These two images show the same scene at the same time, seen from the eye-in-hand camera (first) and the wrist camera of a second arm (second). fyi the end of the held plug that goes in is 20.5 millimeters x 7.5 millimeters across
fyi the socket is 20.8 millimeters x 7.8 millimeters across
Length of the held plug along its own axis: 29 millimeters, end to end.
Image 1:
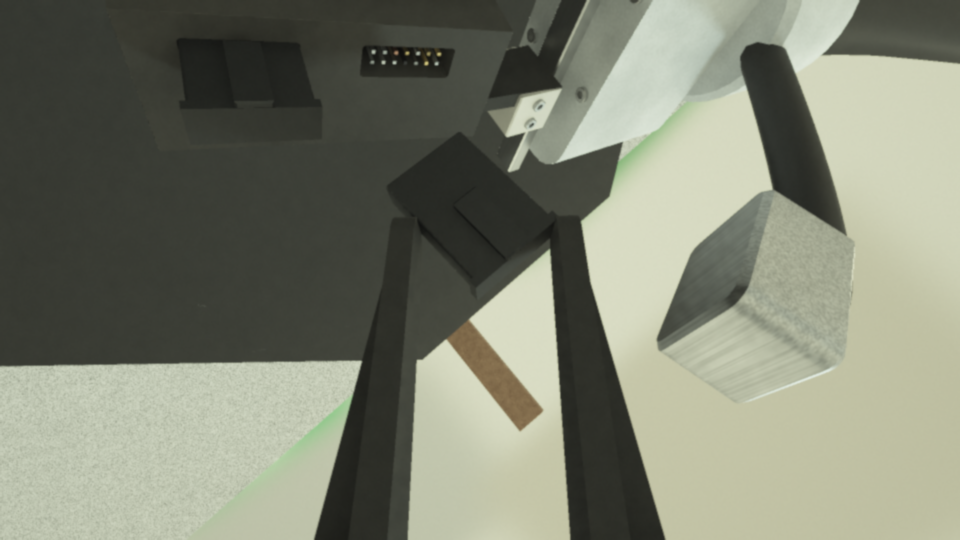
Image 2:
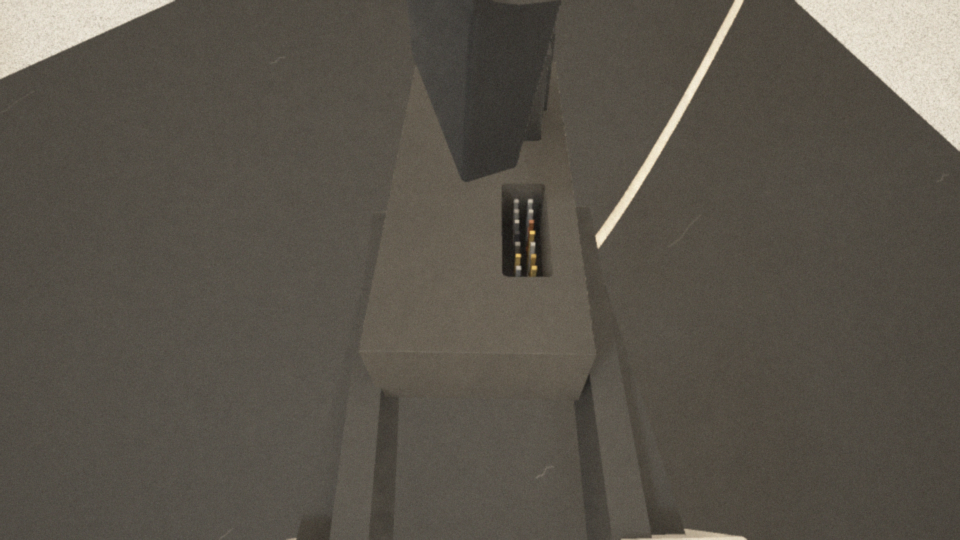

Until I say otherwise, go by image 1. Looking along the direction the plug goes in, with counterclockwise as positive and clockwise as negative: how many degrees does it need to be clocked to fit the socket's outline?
-22°
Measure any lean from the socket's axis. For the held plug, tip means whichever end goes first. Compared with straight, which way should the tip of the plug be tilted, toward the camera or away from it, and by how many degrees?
Away from the camera, 6°
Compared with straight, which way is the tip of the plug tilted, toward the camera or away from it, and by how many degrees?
Toward the camera, 6°
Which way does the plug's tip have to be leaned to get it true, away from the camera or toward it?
Away
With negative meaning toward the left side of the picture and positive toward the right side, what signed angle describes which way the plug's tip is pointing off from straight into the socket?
-21°
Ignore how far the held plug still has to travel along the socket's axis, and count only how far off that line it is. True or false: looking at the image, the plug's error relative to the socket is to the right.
False
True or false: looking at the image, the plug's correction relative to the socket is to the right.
True
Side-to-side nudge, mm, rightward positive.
4.9 mm
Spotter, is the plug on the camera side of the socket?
No
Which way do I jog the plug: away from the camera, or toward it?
toward
